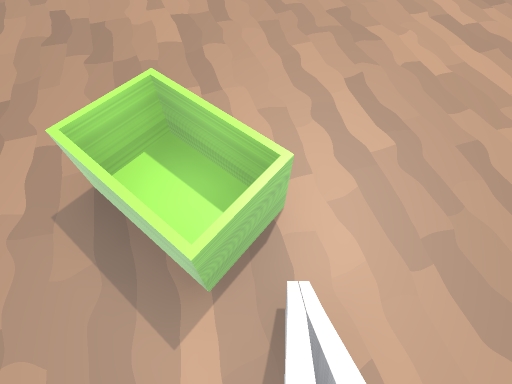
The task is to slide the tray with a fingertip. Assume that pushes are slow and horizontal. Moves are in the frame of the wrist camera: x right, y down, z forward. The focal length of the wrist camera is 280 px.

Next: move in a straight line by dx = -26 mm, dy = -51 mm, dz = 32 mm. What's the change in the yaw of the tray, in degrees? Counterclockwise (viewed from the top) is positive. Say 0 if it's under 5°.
23

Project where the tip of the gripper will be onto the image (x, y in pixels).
[240, 184]

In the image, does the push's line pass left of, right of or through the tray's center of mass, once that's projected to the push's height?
Right of it
